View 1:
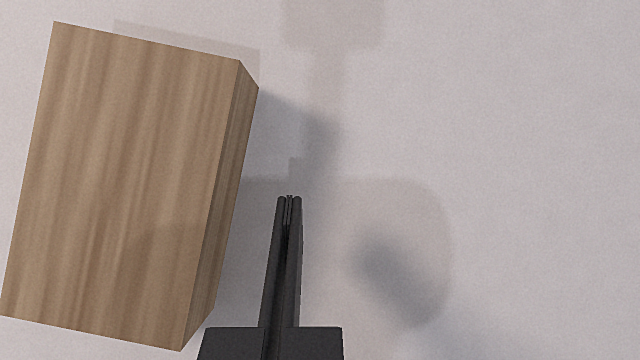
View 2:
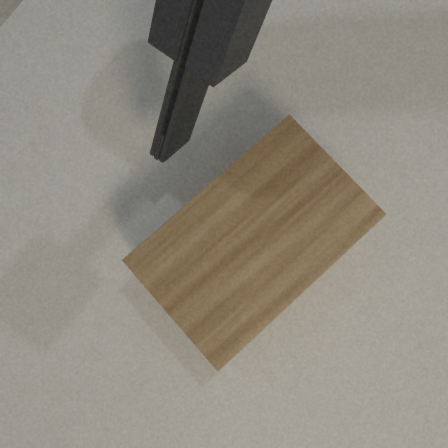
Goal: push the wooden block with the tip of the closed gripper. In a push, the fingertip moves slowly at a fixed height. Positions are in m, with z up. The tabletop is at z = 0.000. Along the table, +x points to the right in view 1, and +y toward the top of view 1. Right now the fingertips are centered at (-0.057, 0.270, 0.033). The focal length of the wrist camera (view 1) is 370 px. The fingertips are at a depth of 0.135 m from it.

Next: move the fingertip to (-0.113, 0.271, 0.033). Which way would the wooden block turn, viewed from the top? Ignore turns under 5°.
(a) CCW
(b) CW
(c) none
b
